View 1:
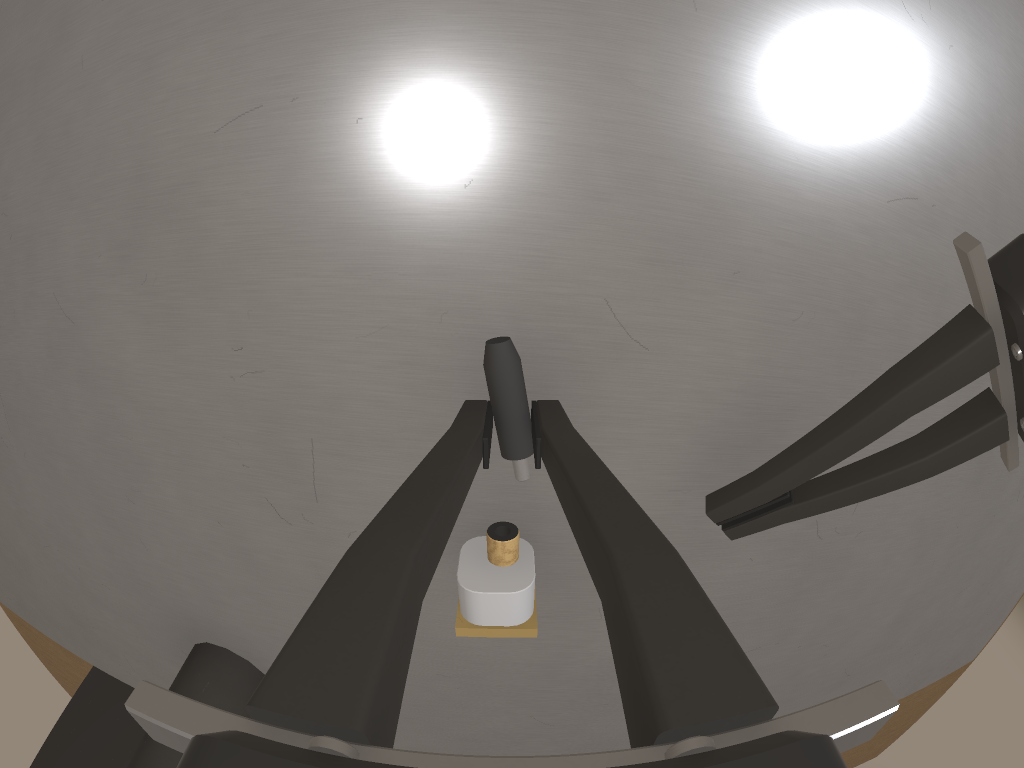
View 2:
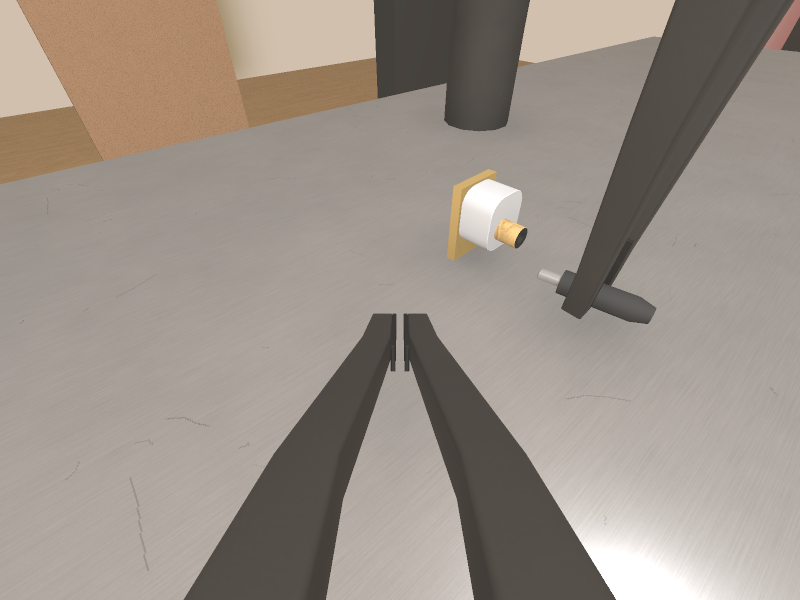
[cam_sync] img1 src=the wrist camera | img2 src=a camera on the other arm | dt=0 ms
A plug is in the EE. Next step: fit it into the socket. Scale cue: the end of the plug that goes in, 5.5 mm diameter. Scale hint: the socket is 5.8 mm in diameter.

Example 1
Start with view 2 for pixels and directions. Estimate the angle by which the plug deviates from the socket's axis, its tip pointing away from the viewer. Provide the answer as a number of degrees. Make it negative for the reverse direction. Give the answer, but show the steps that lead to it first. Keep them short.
If it were straight, the plug would be seen about 73° from end-on
It's seen about 81° from end-on
Its tail end leans 81 - 73 = 8° away from the viewer, so its tip points toward the viewer
So: -8
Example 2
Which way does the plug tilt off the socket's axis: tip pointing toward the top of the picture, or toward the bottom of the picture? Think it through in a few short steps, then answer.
Tip at (538, 272)
50 mm back along its center line: (651, 315)
If it were straight, that would be at (646, 325)
The difference has a component of 11.1 px toward the top of the picture
At about 2.47 px/mm, that's 11.1 / 2.47 = 4.5 mm
Its tail end leans asin(4.5 / 50) = 5° that way, so its tip points toward the bottom of the picture
So: Down
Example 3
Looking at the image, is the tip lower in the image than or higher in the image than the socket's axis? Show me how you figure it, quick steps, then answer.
Tip at (538, 272), socket at (520, 238)
Gap along the axis ≈ 16.5 mm
Pushed straight in, it lands at (509, 258)
Its miss has a component of 23.3 px toward the bottom of the picture
Scale that way ≈ 2.05 px/mm
Offset = 23.3 / 2.05 = 11.4 mm
So: Lower
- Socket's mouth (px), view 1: (502, 531)
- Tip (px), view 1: (523, 478)
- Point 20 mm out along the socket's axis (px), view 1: (502, 484)
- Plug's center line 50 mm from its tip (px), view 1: (497, 340)
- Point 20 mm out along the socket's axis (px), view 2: (557, 254)
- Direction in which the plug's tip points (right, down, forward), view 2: [-0.80, -0.40, 0.44]
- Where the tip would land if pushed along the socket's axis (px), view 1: (522, 515)
